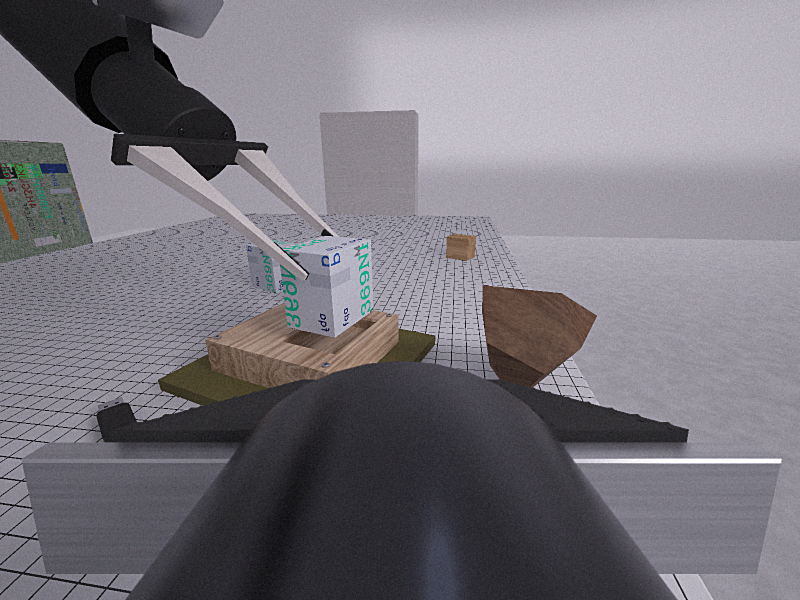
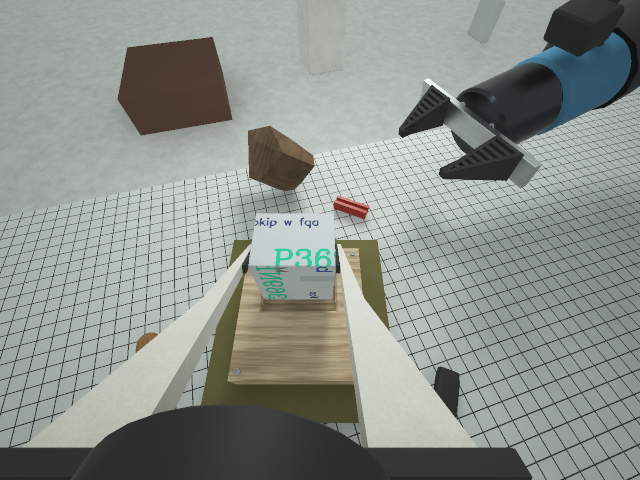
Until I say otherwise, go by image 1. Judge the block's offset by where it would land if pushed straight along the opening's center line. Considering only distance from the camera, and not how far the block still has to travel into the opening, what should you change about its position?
Move it farther from the camera
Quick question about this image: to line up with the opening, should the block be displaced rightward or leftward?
It should be displaced leftward.
